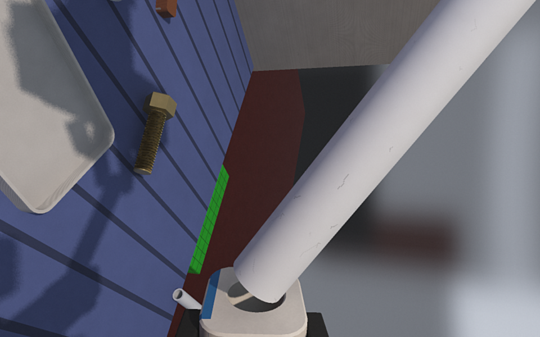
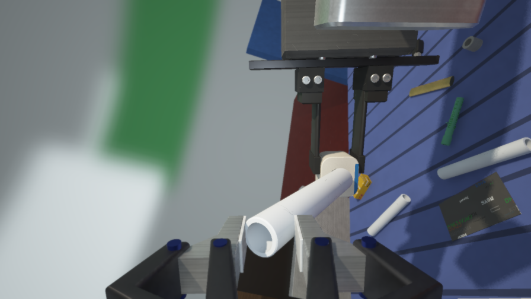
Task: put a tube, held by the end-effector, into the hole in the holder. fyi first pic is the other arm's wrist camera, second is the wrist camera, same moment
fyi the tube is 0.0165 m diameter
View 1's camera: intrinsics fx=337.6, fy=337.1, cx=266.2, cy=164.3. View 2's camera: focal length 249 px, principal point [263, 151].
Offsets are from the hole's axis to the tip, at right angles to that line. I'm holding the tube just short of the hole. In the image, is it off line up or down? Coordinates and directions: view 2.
up
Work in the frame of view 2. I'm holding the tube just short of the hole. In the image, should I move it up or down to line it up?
down
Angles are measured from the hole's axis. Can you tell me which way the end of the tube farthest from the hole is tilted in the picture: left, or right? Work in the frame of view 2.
Left
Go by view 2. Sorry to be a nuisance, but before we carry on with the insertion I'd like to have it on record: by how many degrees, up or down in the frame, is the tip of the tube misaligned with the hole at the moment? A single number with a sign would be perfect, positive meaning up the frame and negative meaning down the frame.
-2°
